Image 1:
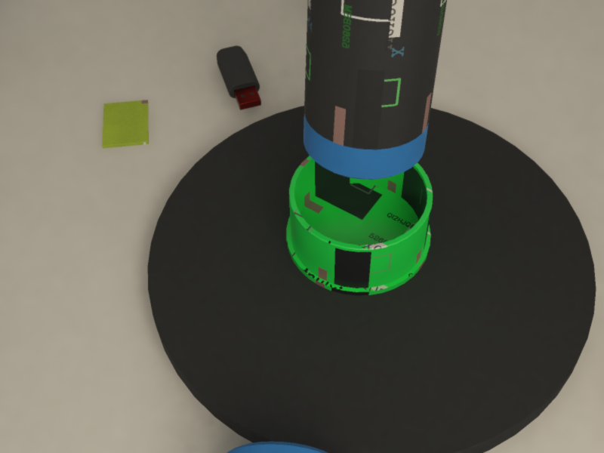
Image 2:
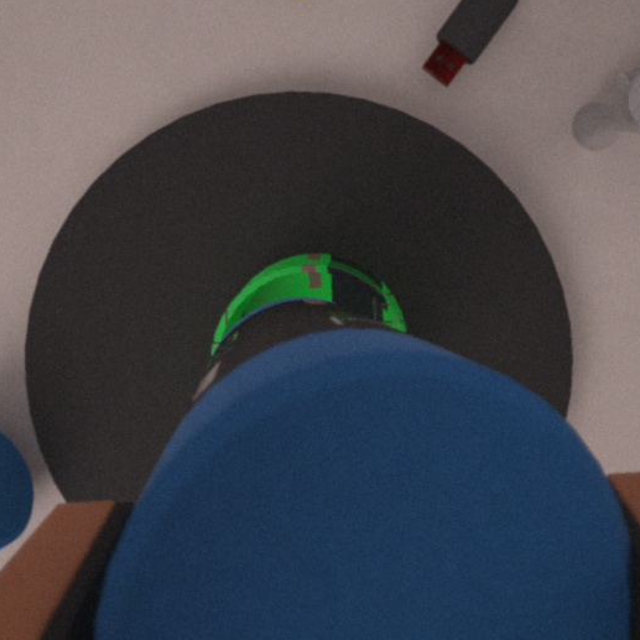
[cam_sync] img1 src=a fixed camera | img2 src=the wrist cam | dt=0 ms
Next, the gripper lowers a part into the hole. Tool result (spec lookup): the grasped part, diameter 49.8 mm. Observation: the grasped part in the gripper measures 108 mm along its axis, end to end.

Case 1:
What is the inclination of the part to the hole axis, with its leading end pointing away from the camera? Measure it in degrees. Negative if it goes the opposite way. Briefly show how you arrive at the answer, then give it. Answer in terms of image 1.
If it were straight, the part would be seen about 43° from end-on
It's seen about 53° from end-on
Its tail end leans 53 - 43 = 10° away from the camera, so its leading end points toward the camera
Answer: -10
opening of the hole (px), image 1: (360, 191)
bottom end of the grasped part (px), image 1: (363, 144)
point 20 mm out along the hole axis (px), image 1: (362, 161)
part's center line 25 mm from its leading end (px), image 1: (368, 93)
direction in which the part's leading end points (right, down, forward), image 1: [-0.03, 0.74, 0.67]
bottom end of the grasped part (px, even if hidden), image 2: (301, 390)
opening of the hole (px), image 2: (310, 363)
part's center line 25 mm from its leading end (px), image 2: (309, 412)
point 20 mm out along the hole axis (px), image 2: (305, 379)
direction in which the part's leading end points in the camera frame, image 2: [-0.19, 0.00, 0.98]
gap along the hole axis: 30.6 mm
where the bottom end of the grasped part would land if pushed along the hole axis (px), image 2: (309, 363)
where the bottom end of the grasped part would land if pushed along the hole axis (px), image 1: (360, 192)
